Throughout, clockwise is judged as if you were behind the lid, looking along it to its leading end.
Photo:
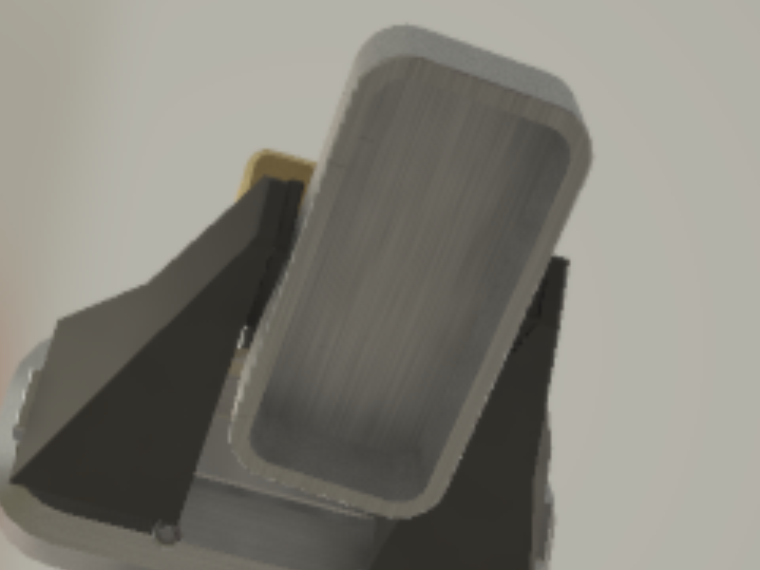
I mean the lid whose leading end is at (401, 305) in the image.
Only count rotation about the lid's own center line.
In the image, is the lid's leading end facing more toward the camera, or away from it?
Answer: toward
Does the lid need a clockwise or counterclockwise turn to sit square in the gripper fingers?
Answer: clockwise
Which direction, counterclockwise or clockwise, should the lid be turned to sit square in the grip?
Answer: clockwise
